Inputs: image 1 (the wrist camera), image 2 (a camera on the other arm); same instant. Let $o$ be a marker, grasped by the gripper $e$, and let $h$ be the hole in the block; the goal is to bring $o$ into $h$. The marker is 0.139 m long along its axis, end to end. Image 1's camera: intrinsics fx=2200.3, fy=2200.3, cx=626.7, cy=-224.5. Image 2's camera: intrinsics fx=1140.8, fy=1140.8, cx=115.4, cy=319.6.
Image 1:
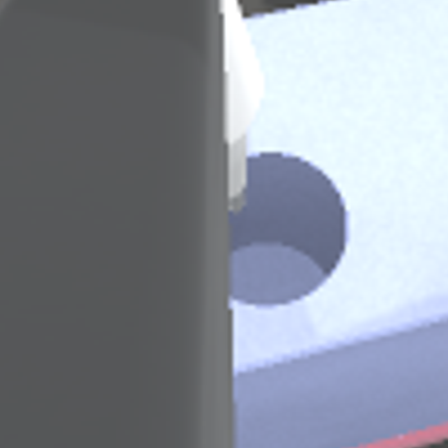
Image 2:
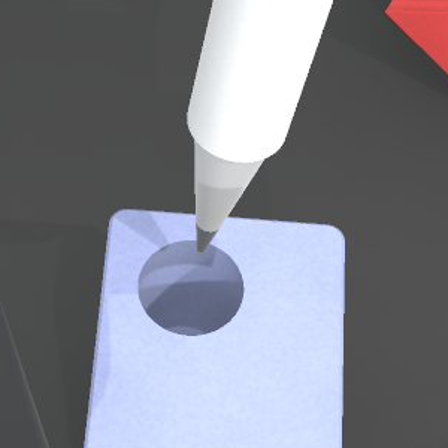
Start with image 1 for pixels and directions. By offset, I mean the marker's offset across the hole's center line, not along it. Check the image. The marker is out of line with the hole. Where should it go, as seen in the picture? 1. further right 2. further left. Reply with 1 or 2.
1
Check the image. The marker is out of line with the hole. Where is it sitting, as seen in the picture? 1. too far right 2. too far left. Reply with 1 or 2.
2
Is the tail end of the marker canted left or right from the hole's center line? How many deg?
left, 9°
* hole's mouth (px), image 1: [268, 228]
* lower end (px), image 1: [236, 206]
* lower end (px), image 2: [200, 248]
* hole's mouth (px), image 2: [190, 287]
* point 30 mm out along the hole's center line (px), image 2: [202, 186]
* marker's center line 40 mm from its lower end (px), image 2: [255, 60]
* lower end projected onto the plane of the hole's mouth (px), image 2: [198, 269]
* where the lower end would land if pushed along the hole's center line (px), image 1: [236, 226]
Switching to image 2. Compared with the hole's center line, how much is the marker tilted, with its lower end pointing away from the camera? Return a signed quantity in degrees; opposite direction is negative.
-8
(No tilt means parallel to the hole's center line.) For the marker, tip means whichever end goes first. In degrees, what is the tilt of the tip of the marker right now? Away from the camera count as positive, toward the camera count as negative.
-8°
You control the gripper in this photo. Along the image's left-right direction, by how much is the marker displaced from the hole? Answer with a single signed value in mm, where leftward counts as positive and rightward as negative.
-0.8 mm
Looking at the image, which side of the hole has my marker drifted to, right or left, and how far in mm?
Right, 0.8 mm
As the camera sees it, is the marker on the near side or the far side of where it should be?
the far side
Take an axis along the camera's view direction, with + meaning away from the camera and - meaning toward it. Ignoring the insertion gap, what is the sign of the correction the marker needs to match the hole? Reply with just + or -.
-
